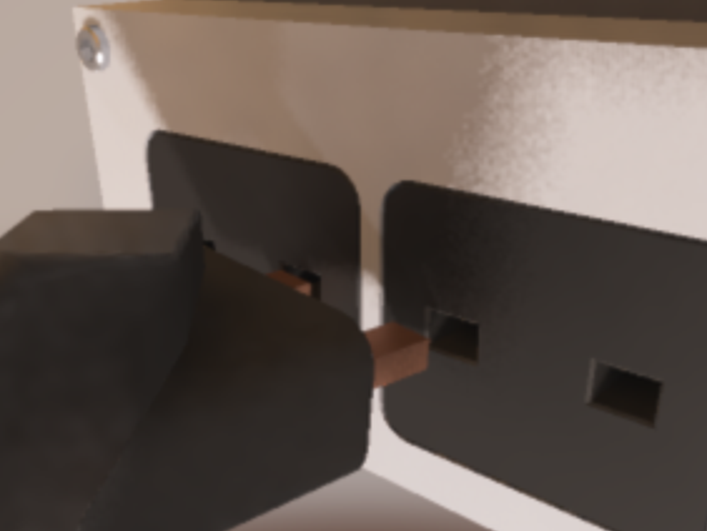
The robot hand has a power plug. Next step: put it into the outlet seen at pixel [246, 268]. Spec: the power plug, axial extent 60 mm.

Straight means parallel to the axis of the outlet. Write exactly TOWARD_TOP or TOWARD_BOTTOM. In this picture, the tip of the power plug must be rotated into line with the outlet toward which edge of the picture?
TOWARD_TOP
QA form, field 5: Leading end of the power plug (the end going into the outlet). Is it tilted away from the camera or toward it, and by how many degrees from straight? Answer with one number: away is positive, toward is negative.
-3°
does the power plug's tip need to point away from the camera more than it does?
yes
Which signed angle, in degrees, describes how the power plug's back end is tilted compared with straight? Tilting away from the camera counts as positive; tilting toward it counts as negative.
+3°
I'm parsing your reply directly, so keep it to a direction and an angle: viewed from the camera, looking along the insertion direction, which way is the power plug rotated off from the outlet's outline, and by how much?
clockwise 2°
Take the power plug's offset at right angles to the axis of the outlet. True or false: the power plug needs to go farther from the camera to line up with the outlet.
True
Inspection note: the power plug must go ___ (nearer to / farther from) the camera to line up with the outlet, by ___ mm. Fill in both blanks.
Farther from, 18.7 mm
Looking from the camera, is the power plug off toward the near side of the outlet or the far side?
Near side
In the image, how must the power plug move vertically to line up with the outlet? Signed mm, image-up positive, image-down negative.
+11.4 mm
